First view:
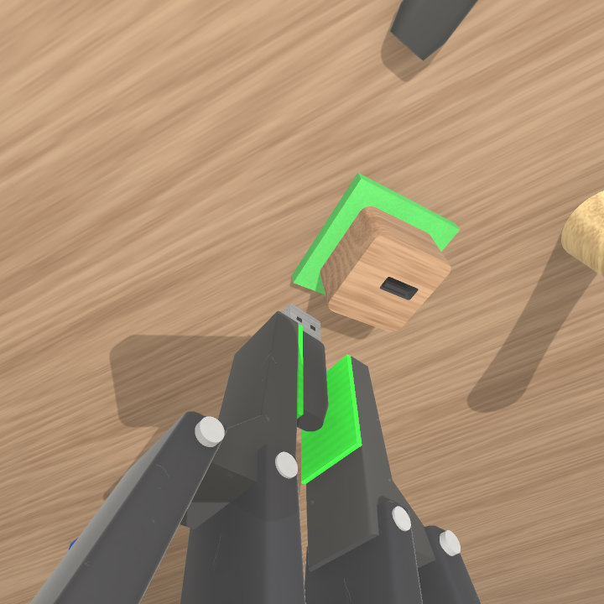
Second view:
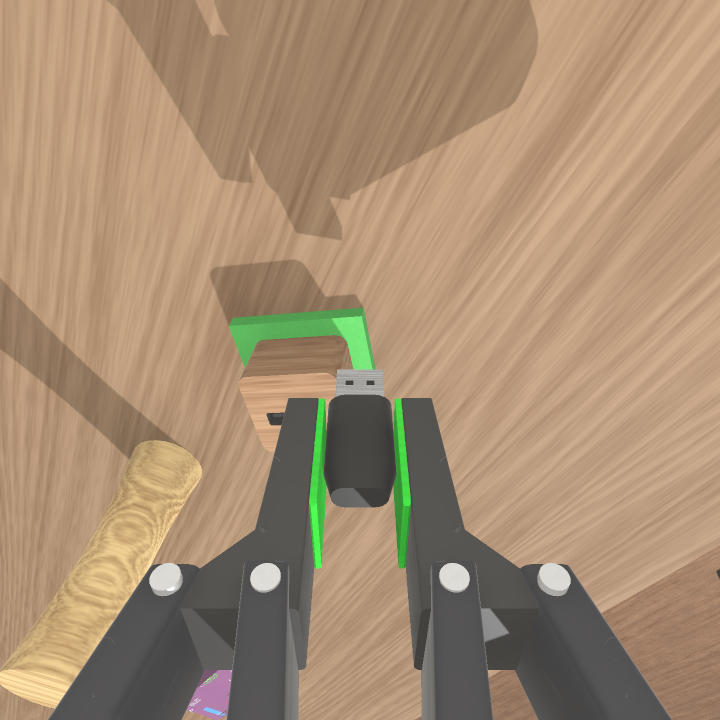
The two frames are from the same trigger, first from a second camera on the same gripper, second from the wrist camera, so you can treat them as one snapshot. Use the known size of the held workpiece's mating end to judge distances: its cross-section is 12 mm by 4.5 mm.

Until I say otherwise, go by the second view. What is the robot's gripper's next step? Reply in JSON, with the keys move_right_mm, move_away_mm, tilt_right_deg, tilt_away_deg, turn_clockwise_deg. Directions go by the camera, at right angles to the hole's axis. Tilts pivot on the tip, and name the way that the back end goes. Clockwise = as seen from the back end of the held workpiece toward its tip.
{"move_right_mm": -16.4, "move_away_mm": 28.4, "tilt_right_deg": -7, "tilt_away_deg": 4, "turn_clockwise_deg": -10}
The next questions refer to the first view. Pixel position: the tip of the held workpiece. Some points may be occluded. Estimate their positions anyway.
(301,316)
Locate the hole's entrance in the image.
(399,288)
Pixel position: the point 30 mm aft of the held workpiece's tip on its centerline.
(301,388)
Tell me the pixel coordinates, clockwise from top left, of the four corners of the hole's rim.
(388,276), (419,289), (409,300), (378,288)
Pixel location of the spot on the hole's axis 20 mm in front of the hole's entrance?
(419,330)
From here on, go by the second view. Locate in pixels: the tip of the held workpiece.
(359,375)
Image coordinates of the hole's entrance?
(288,418)
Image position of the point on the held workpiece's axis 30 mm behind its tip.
(359,461)
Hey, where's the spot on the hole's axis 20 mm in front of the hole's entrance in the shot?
(271,470)
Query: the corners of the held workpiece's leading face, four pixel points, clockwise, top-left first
(336,369), (383,369), (382,382), (337,382)
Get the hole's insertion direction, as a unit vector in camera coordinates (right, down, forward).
[0.13, -0.62, 0.78]
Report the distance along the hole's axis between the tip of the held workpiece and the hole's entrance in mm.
5.1 mm
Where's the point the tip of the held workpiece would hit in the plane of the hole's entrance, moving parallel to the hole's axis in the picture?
(362,363)
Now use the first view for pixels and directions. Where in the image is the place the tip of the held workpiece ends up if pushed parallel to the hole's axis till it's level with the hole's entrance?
(299,306)
